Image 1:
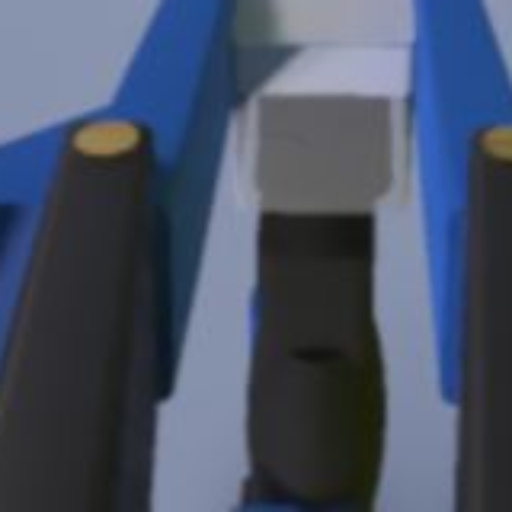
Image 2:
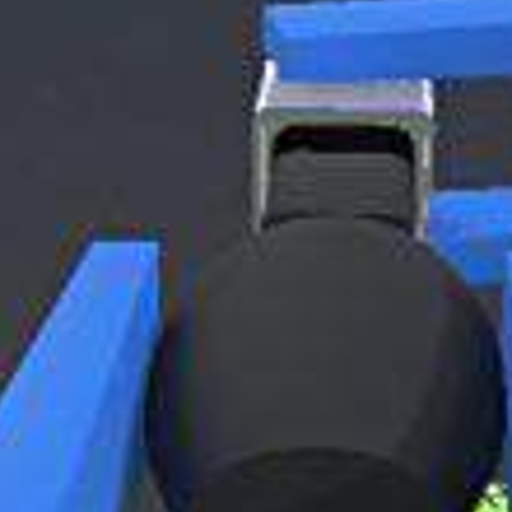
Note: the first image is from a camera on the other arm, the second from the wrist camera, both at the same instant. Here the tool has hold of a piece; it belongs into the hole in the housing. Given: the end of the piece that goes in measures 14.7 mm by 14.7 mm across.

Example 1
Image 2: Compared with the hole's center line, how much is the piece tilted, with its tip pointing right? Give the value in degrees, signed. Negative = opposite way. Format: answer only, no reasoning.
0
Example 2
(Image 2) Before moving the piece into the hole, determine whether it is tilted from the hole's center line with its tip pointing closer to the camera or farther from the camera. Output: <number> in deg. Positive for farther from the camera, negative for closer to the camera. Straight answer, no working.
0
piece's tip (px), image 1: (316, 211)
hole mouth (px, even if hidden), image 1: (324, 149)
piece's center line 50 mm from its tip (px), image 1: (316, 463)
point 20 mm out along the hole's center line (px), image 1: (323, 266)
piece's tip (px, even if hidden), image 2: (340, 217)
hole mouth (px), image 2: (342, 194)
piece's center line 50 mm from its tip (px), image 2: (324, 440)
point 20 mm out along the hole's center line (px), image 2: (338, 259)
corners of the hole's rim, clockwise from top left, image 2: (275, 127), (412, 130), (408, 259), (273, 256)
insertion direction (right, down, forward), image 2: [-0.01, -0.25, 0.97]
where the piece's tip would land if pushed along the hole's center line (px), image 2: (343, 186)
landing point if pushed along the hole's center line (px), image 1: (317, 149)
